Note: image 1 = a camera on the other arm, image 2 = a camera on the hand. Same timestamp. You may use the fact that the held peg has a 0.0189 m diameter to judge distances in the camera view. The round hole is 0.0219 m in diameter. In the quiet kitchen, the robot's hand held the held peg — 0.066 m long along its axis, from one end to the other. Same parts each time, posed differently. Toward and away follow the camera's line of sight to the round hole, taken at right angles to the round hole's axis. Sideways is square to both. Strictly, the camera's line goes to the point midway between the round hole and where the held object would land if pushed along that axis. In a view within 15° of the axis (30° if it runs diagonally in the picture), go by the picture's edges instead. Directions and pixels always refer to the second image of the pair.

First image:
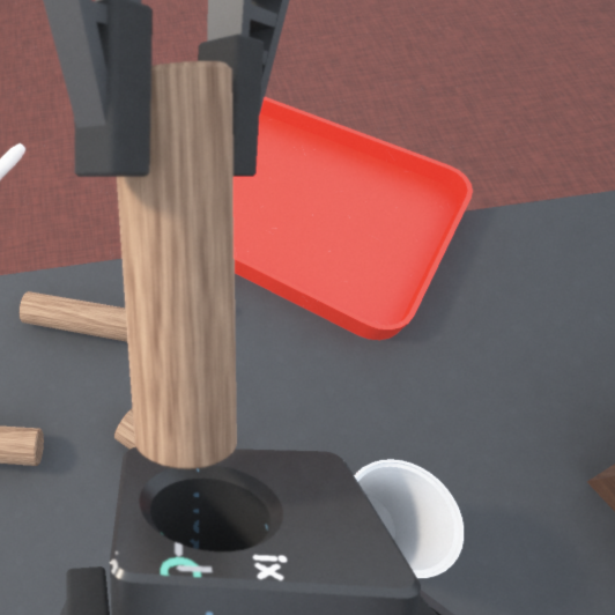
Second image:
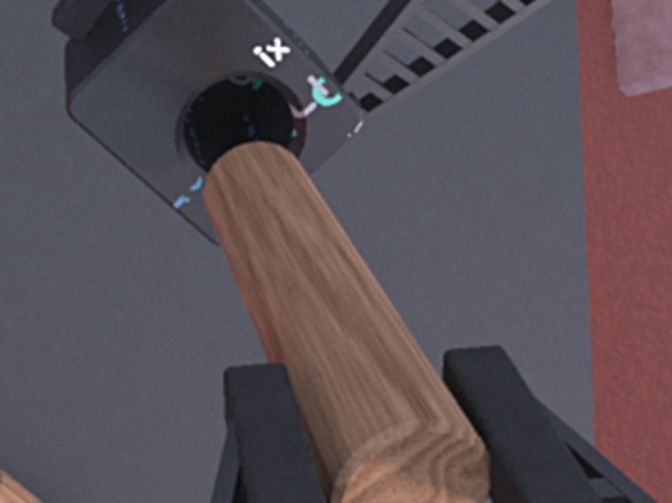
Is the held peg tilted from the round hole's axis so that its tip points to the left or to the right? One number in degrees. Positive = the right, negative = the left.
-3

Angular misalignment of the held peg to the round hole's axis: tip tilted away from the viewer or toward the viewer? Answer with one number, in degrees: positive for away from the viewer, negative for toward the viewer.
-1

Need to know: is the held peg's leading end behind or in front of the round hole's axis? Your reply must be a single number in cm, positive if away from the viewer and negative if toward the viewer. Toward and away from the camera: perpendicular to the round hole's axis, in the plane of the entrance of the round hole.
+0.53
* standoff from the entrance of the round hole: 1.00 cm

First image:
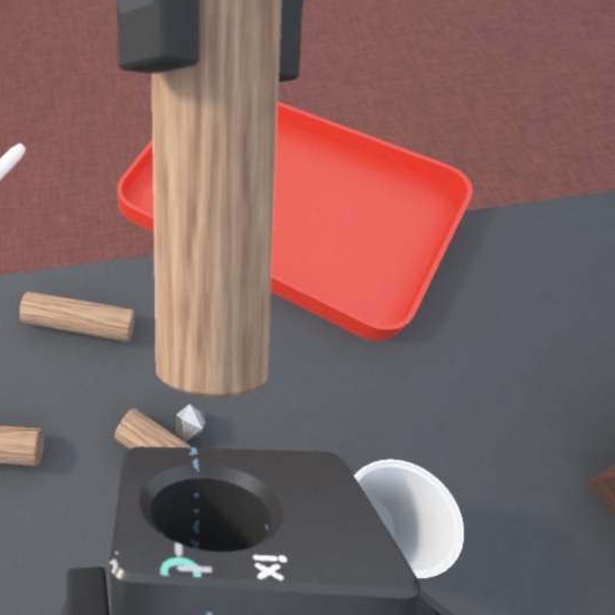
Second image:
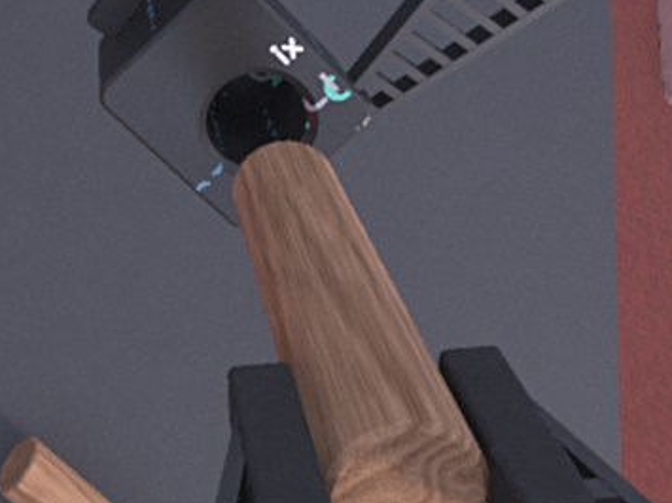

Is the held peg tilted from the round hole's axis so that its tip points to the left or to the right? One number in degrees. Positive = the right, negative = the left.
0

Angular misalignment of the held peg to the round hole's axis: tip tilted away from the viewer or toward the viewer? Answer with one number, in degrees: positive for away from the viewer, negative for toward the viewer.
0

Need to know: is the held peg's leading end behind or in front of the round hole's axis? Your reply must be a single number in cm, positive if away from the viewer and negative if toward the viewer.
0.00
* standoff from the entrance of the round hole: 2.50 cm

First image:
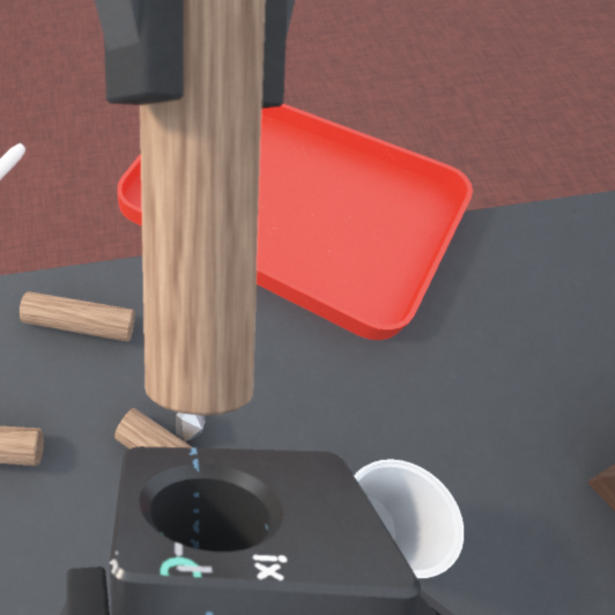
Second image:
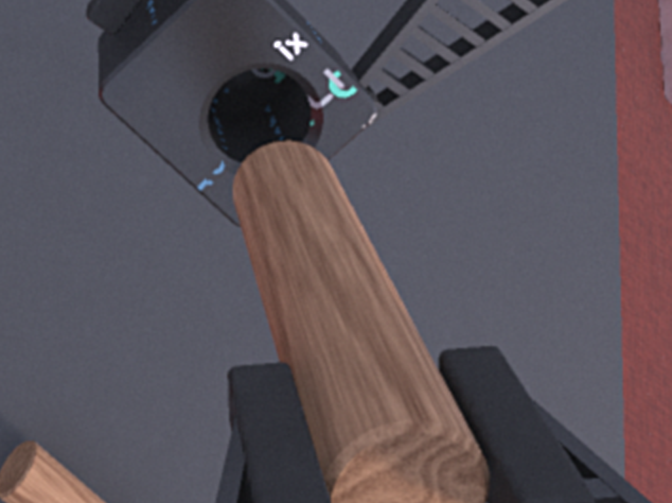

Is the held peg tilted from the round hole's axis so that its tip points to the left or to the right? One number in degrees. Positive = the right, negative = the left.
0

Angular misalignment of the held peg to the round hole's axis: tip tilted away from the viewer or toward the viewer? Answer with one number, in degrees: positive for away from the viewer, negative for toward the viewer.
0

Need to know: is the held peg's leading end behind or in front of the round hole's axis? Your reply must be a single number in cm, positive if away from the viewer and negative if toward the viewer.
+0.25
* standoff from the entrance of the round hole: 2.09 cm

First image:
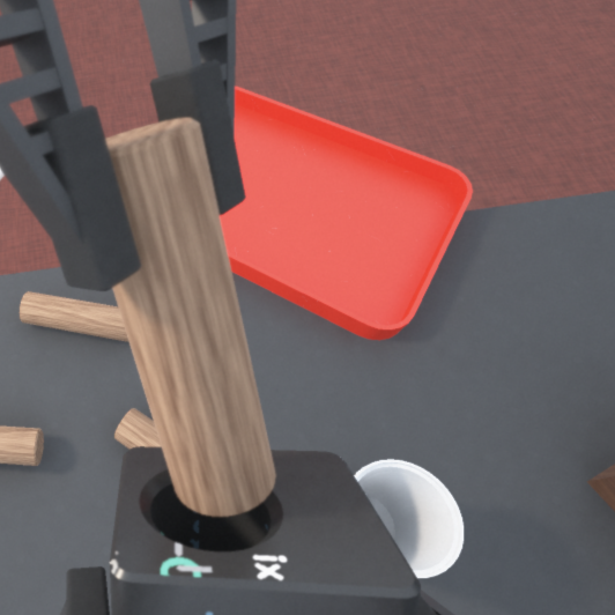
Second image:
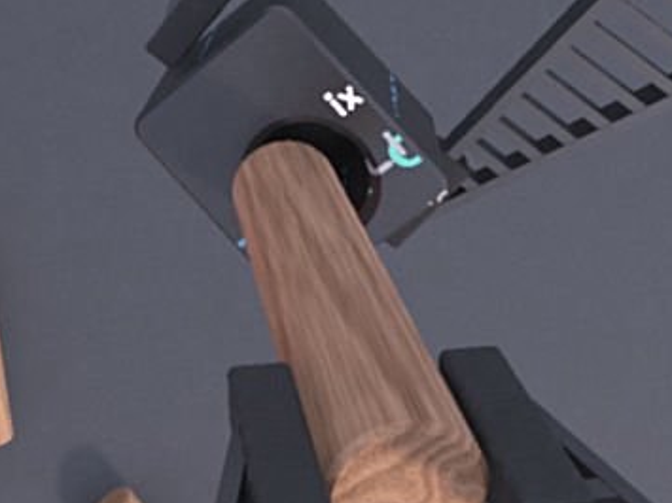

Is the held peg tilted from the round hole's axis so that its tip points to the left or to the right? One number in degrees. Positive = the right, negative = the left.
-17

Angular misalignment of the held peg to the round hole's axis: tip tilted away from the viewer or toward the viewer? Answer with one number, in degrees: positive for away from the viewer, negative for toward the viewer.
-1

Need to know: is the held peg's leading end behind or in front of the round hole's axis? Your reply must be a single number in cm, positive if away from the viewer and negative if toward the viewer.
+0.06
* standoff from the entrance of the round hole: 0.26 cm
